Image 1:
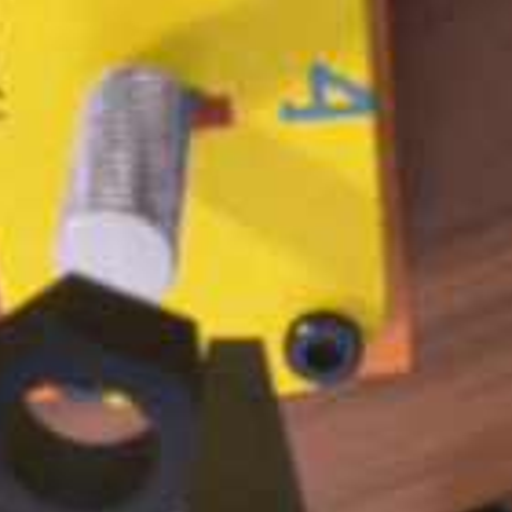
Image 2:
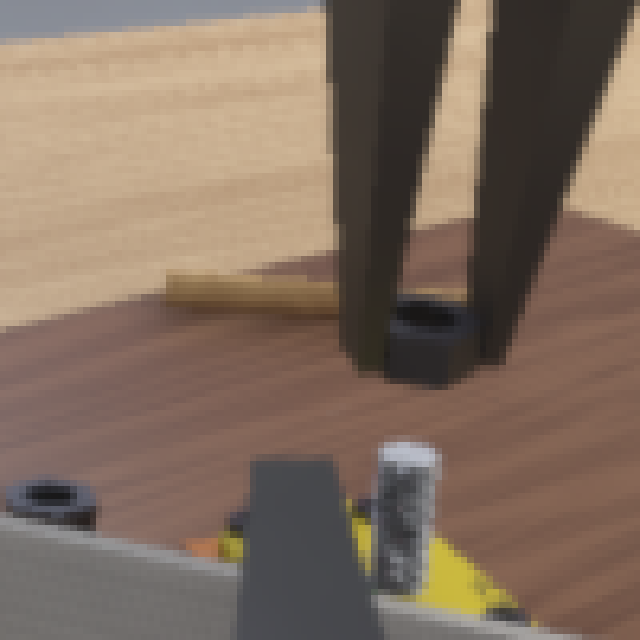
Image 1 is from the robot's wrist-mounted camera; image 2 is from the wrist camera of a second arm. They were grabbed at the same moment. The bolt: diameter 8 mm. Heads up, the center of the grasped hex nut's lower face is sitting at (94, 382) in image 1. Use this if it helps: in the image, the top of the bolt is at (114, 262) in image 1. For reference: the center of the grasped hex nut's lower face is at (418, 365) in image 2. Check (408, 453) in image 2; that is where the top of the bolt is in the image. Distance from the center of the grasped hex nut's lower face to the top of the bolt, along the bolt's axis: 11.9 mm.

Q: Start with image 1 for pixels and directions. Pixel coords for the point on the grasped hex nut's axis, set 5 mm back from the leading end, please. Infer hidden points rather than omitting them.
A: (83, 431)

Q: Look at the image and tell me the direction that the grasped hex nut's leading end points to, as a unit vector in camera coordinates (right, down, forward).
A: [0.01, -0.54, 0.84]

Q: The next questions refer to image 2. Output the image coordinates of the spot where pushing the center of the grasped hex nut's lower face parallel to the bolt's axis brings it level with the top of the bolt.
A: (409, 453)

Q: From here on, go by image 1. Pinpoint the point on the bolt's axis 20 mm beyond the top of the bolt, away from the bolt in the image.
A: (81, 481)

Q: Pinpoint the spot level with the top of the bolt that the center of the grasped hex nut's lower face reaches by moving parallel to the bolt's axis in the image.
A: (112, 261)

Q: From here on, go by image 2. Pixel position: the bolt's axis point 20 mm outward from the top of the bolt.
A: (422, 302)

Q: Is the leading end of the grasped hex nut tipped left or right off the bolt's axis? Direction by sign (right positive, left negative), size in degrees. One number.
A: -3.5

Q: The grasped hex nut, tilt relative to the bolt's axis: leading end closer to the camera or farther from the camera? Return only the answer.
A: farther

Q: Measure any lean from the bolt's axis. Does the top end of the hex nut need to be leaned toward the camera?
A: No

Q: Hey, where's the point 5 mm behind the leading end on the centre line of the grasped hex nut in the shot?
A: (423, 329)

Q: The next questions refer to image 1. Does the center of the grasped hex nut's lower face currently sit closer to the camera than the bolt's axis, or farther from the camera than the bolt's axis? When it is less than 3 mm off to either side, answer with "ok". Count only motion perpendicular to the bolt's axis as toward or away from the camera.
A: ok

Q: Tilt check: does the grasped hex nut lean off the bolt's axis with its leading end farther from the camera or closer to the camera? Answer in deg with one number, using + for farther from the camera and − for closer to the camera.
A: 7.1

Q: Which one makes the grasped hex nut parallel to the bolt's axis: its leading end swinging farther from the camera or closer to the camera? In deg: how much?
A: closer, 7.1 deg
